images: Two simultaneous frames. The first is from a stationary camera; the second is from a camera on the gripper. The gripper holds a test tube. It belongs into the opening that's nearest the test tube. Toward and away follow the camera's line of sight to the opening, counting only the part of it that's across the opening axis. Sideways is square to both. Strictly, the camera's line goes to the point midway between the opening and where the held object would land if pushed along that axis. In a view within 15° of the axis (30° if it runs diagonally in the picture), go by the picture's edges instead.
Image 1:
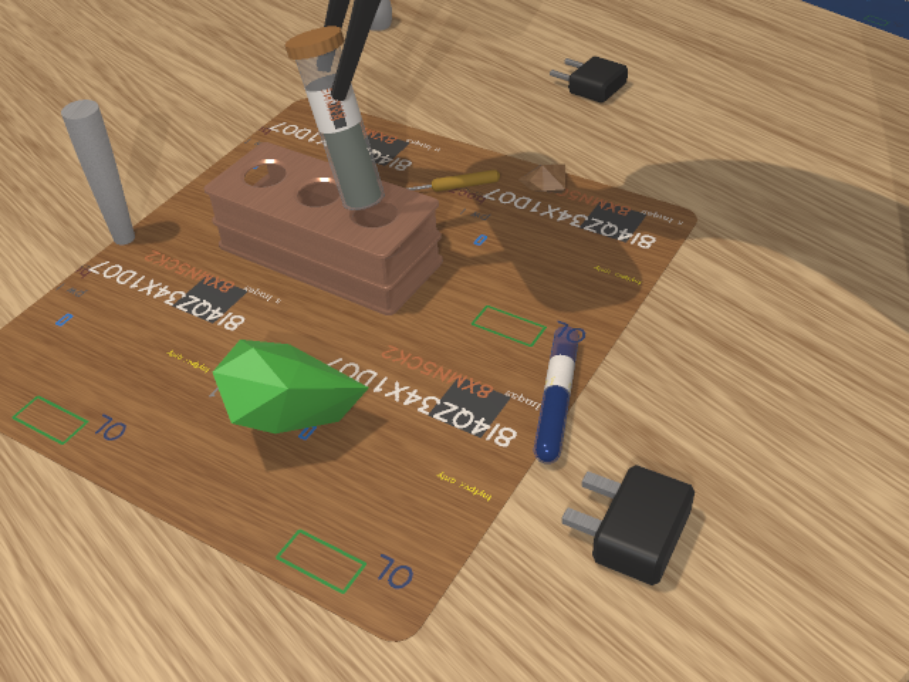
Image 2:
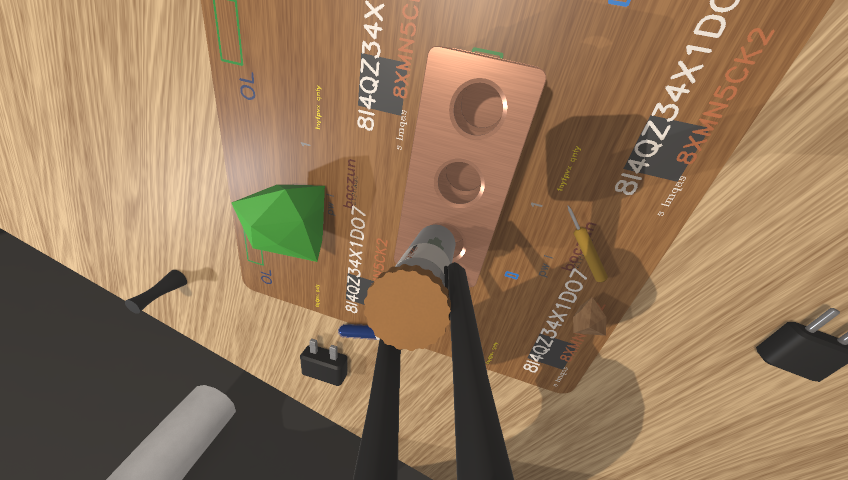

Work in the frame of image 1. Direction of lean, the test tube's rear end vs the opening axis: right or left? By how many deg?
Left, 9°
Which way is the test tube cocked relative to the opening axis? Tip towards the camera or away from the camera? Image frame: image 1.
Towards
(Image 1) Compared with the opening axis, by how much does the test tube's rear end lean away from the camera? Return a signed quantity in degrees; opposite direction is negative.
13
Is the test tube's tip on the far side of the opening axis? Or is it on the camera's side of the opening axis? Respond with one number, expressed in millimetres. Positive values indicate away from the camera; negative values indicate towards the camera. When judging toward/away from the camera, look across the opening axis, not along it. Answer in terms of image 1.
-0.8
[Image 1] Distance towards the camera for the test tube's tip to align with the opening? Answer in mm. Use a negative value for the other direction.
-0.8
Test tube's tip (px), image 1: (364, 201)
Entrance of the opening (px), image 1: (375, 212)
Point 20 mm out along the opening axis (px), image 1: (371, 181)
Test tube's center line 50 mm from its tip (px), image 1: (336, 112)
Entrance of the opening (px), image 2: (443, 243)
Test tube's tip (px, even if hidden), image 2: (435, 243)
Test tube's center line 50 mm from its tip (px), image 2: (423, 271)
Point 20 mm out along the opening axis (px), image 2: (436, 260)
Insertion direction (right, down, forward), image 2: [0.26, -0.48, 0.84]
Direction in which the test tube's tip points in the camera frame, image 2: [0.14, -0.26, 0.96]
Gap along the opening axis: 8.4 mm
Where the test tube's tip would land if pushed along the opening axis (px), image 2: (438, 237)
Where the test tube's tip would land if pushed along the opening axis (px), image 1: (366, 214)
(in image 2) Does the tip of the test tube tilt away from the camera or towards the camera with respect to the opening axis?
Away
